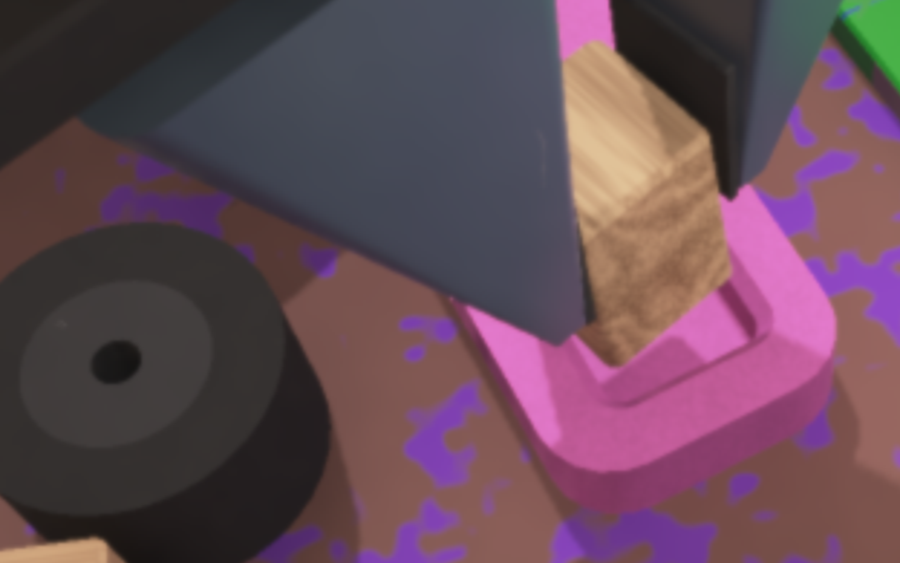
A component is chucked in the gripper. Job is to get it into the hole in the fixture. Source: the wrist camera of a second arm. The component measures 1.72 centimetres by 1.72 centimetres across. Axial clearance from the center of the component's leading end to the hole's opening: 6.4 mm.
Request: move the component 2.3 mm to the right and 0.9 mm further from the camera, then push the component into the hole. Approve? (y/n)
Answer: No. Swing the component's tail end 4° to the right, pivoting on its leading end. Roll it 13° clockwise, as seen from its tail end. Then make that move, and guide it straight in.
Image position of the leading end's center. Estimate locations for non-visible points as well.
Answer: (624, 276)
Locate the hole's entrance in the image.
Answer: (649, 298)
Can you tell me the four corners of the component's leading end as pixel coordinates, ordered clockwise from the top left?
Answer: (523, 276), (632, 189), (727, 275), (616, 367)
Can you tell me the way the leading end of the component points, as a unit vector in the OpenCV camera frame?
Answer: [0.10, 0.40, 0.91]
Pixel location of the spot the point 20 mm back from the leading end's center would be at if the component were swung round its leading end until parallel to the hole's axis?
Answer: (607, 159)
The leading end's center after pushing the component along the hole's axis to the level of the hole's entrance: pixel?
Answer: (629, 307)
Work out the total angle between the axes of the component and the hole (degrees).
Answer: 4°
